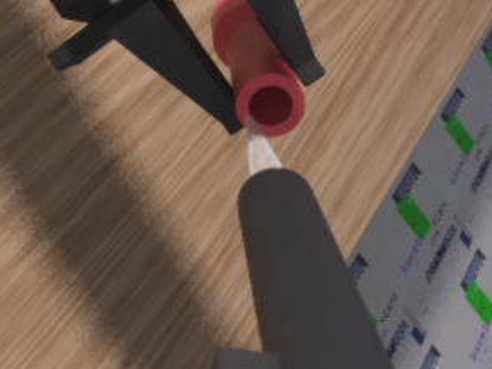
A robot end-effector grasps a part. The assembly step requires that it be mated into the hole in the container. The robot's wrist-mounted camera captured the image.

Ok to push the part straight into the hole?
Not yet. Swing the part's rear end 5° to the far side, pivoting on its leading end. Shift the part 6.1 mm right and 1.2 mm to the near side. Then slide it straight in.
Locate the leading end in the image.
(249, 117)
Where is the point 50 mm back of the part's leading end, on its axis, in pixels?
(274, 199)
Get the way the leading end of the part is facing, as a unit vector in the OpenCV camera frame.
[0.07, -0.24, 0.97]
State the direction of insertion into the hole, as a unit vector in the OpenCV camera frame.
[0.07, -0.34, 0.94]
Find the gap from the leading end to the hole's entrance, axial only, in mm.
1.5 mm
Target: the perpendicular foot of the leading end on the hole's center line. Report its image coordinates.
(271, 108)
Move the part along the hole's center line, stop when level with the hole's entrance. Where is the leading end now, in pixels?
(248, 115)
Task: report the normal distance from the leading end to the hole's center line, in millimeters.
6.2 mm
